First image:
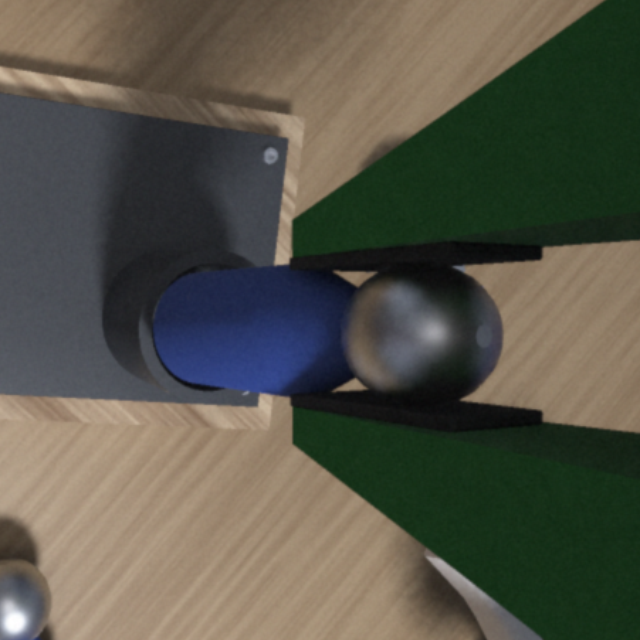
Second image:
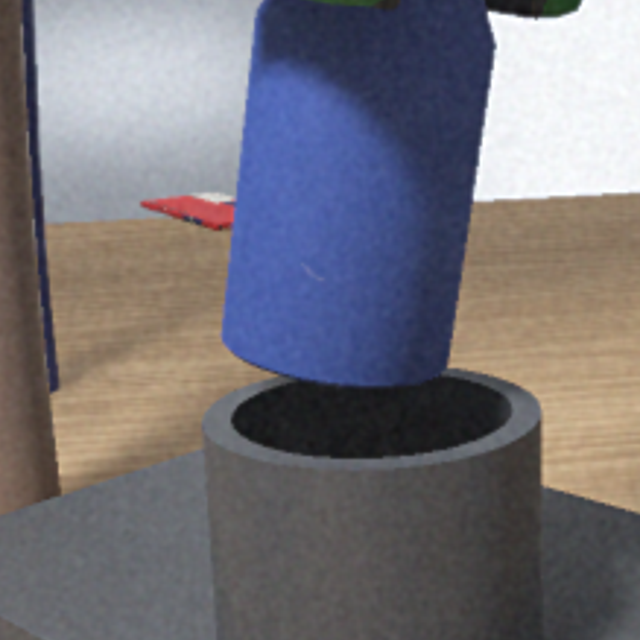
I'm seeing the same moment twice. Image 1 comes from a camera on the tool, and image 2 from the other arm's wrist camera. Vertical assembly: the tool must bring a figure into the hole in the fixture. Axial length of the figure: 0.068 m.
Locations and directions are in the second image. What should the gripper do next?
Swing the figure's rear end 9° left, pivoting on its leading end. Shift the figure 3.6 mm right and 3.9 mm to the near side. Then push it straight in.
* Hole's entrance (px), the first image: [212, 327]
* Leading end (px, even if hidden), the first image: [200, 328]
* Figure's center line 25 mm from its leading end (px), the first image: [275, 330]
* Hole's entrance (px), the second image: [371, 410]
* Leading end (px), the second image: [334, 351]
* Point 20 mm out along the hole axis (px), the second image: [364, 221]
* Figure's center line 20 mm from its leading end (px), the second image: [358, 165]
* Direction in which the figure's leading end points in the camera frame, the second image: [-0.13, 0.96, 0.26]
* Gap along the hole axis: 5.5 mm
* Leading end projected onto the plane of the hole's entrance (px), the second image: [336, 401]
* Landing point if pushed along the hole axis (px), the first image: [190, 325]
